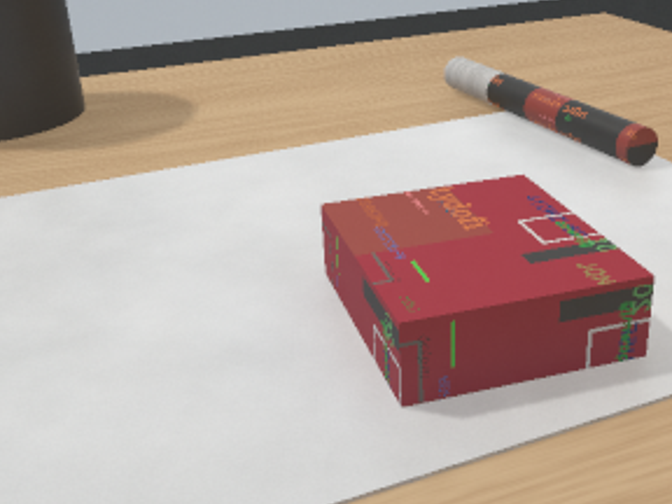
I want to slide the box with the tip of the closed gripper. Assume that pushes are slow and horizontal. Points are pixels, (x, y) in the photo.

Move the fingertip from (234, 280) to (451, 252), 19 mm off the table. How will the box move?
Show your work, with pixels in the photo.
In the photo, it goes mostly right.
The center of mass is at (471, 274). Projected to the push's height, it's at (471, 250).
The push's line passes through the center of mass.
Pushing right, through the center of mass, slides it with almost no turn.
Answer: It slides along with almost no turn.
